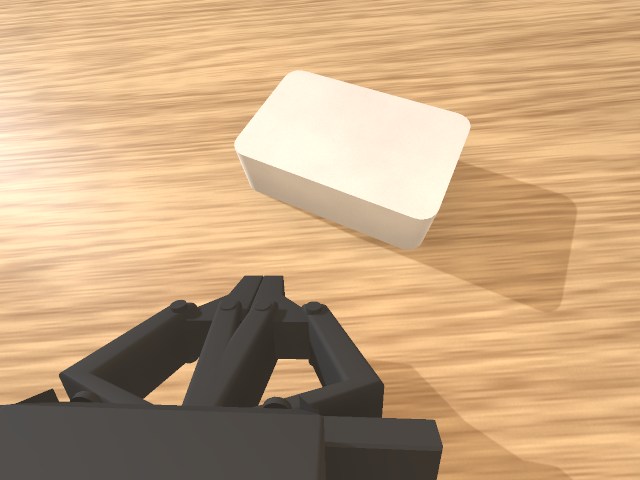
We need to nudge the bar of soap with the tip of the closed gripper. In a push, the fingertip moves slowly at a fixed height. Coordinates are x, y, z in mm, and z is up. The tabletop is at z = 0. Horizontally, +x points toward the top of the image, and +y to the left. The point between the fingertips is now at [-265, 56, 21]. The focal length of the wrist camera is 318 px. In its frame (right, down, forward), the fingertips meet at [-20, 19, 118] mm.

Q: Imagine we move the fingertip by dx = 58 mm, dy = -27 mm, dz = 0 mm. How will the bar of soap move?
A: It slides along with almost no turn.

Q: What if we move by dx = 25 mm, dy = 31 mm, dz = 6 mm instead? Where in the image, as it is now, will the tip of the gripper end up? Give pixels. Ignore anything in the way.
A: [190, 226]

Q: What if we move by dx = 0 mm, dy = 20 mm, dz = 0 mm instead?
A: [212, 292]

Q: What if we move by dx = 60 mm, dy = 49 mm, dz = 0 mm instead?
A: [171, 168]
